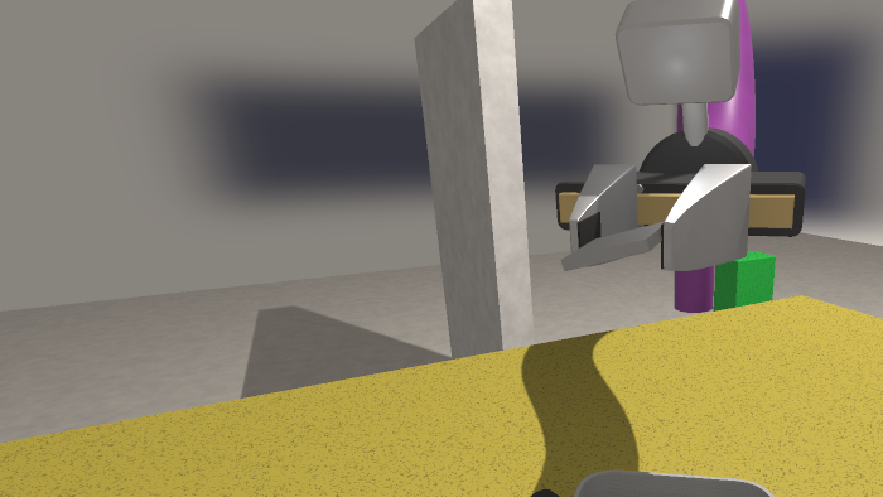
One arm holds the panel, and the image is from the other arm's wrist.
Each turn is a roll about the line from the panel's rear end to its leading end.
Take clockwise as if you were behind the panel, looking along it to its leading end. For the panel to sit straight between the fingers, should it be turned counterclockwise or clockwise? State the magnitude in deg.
counterclockwise, 15 deg
